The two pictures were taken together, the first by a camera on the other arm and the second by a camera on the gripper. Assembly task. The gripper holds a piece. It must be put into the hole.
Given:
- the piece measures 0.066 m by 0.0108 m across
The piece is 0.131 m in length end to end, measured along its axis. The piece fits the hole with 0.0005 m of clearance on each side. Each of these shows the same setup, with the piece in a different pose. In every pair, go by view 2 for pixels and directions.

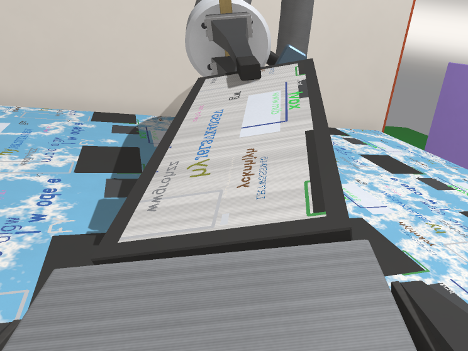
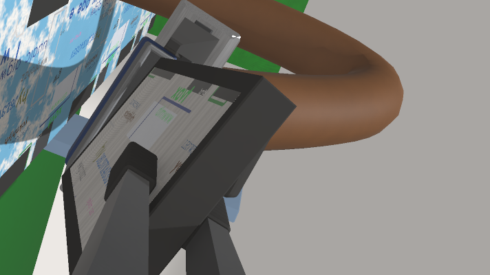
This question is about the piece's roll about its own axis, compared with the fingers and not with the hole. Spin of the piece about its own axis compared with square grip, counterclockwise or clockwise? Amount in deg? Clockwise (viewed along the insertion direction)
7.3° clockwise
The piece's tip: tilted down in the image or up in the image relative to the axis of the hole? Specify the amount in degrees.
2.4° down
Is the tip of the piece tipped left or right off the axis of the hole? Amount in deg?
6.2° left
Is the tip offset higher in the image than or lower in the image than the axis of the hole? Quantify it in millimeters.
0 mm
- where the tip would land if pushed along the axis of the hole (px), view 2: [121, 121]
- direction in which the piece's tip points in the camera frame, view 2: [-0.18, -0.08, 0.98]

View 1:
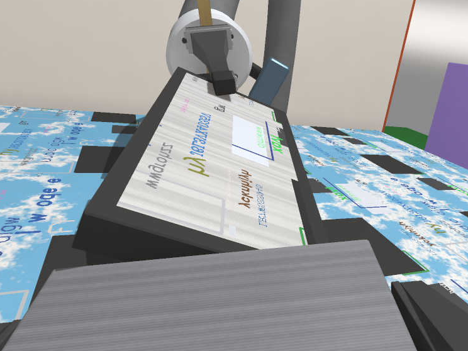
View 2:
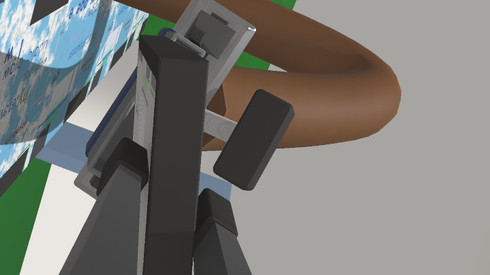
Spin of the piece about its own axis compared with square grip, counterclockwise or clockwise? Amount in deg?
29.1° counterclockwise
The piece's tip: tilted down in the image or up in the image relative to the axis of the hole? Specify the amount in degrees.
0.7° up
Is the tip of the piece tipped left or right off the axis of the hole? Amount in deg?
1.5° right
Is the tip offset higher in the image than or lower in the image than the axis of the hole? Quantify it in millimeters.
0 mm
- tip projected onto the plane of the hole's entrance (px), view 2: [146, 111]
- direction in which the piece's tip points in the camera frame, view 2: [-0.08, -0.13, 0.99]

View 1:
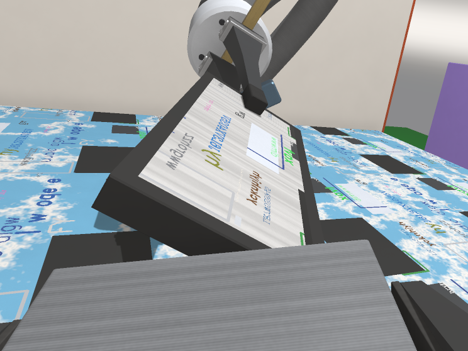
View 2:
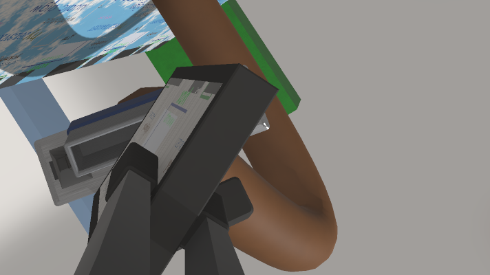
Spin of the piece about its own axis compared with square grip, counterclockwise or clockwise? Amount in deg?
0.1° clockwise
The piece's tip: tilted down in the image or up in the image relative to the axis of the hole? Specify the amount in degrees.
5.8° down
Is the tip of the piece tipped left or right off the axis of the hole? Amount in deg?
1.4° left
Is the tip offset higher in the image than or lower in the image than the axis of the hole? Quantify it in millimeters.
0 mm
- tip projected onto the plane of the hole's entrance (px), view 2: [145, 134]
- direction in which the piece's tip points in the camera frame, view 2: [-0.09, -0.03, 1.00]

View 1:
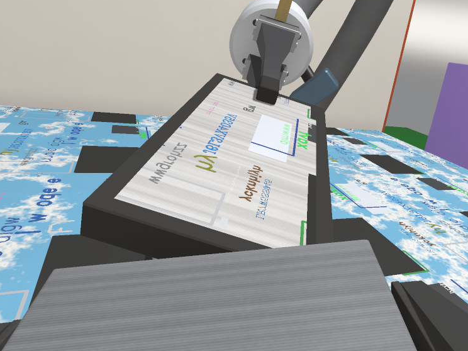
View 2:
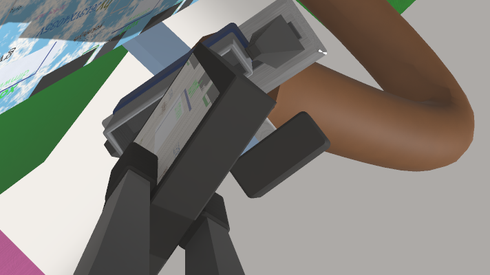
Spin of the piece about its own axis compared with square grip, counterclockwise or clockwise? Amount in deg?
0.2° clockwise
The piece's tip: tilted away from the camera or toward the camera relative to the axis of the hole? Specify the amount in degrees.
9.2° away
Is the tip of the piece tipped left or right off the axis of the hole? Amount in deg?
3.9° left
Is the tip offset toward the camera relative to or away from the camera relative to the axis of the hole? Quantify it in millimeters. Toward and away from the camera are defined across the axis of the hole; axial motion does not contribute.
3 mm away
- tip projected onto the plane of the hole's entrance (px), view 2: [168, 107]
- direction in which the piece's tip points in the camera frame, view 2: [-0.01, -0.13, 0.99]
